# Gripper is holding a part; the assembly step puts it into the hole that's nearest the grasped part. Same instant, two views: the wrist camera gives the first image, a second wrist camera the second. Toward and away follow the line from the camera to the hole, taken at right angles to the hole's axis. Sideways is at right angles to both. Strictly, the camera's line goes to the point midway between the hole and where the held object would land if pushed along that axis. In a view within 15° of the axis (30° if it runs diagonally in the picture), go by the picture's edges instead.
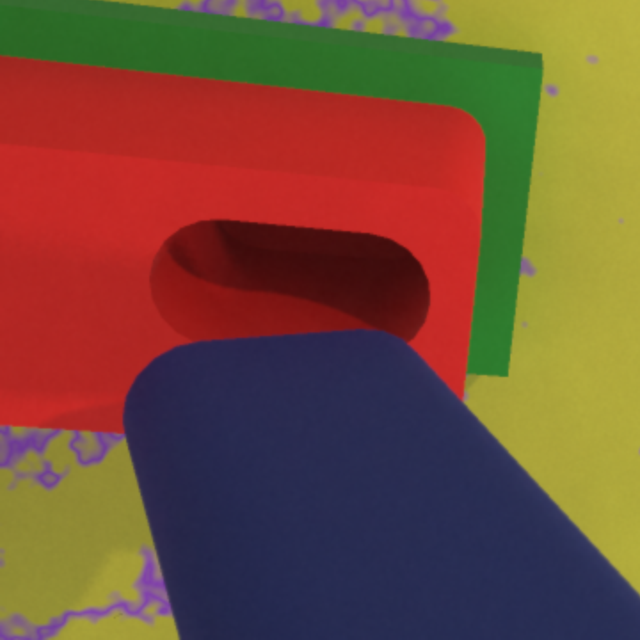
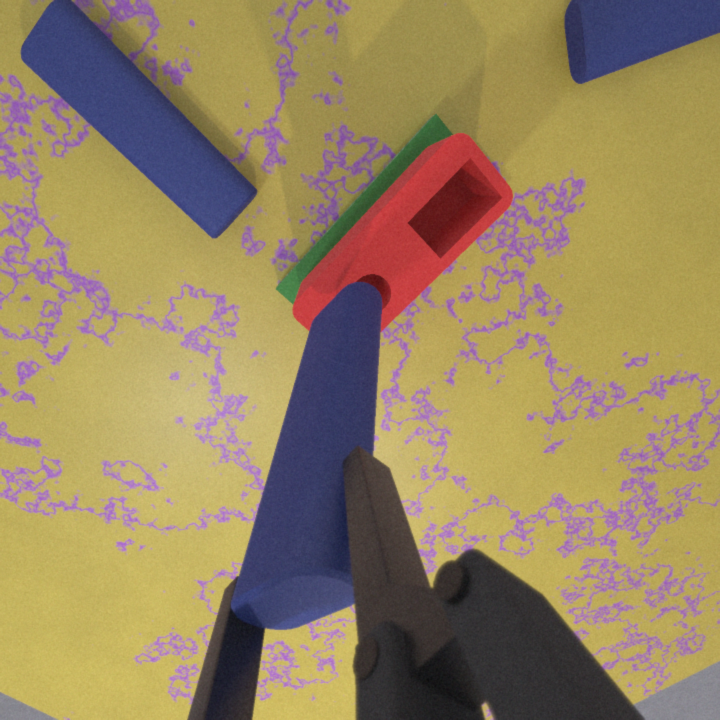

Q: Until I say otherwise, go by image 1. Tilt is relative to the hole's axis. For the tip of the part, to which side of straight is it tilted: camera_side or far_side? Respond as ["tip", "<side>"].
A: ["tip", "far_side"]

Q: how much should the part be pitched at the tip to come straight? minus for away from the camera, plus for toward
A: +11°
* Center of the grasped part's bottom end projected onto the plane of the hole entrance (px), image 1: (304, 336)
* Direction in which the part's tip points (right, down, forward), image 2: [0.07, -0.63, 0.78]

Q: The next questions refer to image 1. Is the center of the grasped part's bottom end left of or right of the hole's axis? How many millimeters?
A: Right, 3.9 mm

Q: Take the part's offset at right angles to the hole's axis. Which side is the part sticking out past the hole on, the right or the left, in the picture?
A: right
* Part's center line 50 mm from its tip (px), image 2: (332, 389)
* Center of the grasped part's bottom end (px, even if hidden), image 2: (345, 314)
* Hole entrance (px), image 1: (292, 290)
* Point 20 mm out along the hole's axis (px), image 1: (271, 341)
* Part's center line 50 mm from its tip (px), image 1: (367, 550)

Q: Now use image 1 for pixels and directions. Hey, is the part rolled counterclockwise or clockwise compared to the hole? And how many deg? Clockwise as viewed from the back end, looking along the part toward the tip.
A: Counterclockwise, 4 degrees

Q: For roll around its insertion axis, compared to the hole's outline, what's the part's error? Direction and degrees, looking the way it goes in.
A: Counterclockwise 4°

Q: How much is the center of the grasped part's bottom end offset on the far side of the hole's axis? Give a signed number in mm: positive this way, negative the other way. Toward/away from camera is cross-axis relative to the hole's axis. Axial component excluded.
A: 6.3

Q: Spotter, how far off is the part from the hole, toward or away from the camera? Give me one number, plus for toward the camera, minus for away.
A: -6.3 mm
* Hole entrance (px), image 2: (357, 307)
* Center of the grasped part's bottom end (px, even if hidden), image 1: (281, 402)
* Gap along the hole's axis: 23.6 mm
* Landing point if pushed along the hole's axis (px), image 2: (344, 301)

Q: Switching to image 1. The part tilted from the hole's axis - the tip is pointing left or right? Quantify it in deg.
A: Left, 15 degrees

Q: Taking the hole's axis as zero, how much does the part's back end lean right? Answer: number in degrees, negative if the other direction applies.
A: 15
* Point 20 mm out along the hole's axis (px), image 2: (359, 319)
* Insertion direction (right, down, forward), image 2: [-0.06, -0.37, 0.93]

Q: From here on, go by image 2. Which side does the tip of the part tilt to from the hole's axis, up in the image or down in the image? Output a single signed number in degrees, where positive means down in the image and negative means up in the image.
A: -17

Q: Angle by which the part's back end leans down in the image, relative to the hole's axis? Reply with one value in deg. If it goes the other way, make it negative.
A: 17
